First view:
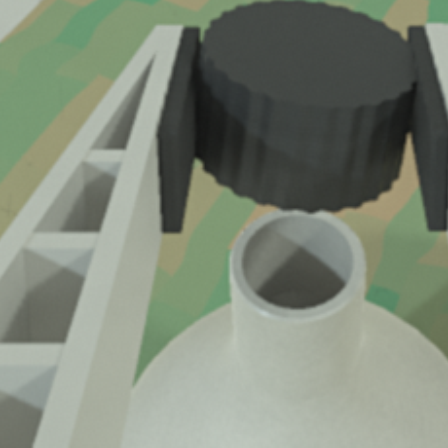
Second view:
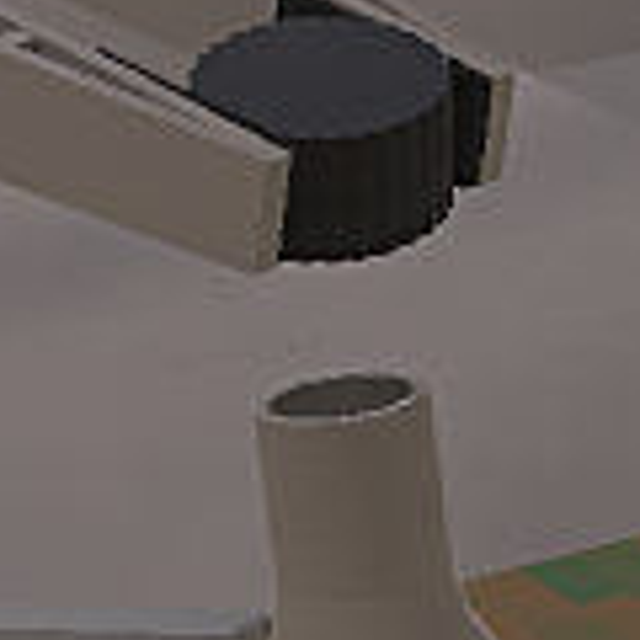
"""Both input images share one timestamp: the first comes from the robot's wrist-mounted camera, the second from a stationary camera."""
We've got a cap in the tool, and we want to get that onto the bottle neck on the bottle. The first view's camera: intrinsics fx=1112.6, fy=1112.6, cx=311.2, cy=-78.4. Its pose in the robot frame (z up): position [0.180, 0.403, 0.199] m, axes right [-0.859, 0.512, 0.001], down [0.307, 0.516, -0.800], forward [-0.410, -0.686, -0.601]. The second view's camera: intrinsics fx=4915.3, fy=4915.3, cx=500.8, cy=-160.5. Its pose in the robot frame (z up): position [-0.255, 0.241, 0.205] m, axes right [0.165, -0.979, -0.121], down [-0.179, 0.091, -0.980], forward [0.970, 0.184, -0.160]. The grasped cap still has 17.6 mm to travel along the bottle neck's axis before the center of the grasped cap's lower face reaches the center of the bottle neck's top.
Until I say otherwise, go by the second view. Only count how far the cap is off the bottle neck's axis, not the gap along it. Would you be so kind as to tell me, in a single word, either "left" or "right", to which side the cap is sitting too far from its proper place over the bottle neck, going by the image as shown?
right
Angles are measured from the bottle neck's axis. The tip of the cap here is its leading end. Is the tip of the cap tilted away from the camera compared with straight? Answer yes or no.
yes
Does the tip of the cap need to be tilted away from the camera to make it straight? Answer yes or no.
no
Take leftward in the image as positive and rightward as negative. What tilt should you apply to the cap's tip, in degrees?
-5°
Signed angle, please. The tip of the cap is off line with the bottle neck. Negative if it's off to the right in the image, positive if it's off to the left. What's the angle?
5°
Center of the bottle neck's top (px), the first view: (297, 260)
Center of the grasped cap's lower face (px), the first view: (297, 147)
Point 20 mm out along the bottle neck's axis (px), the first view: (296, 139)
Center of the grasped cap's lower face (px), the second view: (324, 198)
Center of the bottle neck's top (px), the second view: (341, 397)
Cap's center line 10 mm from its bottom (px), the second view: (321, 94)
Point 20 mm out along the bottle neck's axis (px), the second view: (311, 170)
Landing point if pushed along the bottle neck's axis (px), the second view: (350, 398)
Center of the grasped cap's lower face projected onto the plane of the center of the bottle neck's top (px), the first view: (298, 252)
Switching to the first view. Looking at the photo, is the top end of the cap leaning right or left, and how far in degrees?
Right, 8°
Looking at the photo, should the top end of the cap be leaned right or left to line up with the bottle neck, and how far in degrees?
Left, 8°
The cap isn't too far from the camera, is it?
Yes, it is.
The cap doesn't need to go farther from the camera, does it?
No, it doesn't.
